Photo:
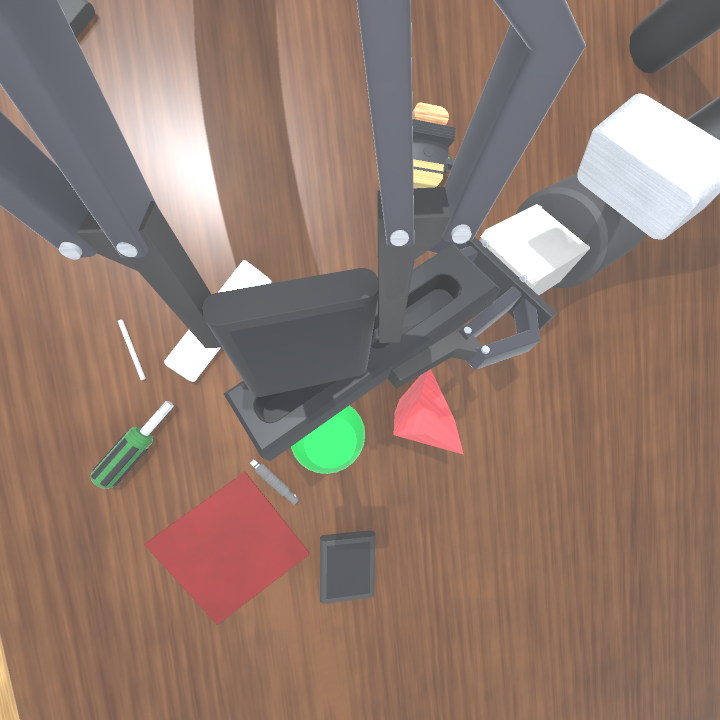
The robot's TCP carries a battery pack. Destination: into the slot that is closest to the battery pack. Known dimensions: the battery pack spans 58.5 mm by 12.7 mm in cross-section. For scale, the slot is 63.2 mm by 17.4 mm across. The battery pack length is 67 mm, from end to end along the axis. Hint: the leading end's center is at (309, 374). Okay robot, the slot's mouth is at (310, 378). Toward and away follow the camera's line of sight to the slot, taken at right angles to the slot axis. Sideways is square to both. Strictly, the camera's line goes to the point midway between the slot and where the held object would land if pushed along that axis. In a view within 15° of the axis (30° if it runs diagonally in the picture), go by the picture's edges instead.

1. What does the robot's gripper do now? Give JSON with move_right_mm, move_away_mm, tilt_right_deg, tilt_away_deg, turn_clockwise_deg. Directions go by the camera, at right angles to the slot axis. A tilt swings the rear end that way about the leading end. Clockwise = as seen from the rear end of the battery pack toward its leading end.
{"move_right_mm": -0.5, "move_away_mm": 0.7, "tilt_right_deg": -6, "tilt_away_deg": -1, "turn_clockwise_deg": -22}
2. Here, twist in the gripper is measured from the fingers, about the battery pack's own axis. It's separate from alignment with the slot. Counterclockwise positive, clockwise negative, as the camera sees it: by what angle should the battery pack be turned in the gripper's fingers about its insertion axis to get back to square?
-14°
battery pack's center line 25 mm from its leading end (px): (304, 352)
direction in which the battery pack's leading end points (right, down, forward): [-0.04, 0.42, 0.91]
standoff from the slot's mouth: 6.7 mm
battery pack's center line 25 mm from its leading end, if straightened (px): (299, 355)
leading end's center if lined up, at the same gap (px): (307, 373)
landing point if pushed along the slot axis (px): (311, 378)
